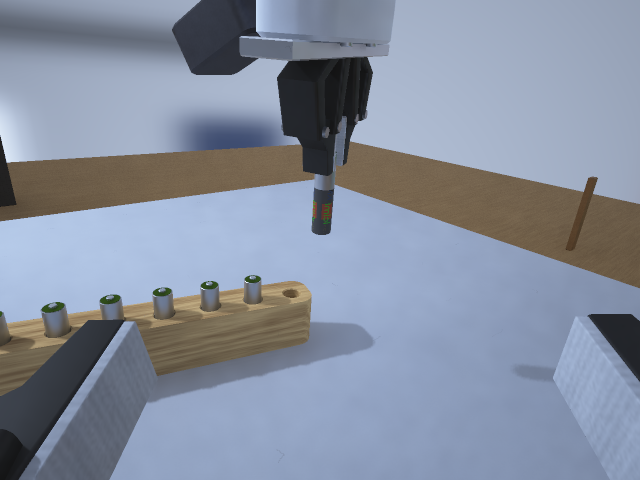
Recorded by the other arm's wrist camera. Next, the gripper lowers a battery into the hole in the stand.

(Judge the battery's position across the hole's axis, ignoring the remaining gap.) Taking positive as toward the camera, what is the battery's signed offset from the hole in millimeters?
+19.6 mm
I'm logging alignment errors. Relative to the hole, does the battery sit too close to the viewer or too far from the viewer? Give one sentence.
It sits too close to the viewer.
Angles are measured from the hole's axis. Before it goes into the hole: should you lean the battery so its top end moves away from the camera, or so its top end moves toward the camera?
away
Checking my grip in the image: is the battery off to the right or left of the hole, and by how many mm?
Right, 15.2 mm
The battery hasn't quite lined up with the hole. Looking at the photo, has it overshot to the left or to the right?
It has overshot to the right.
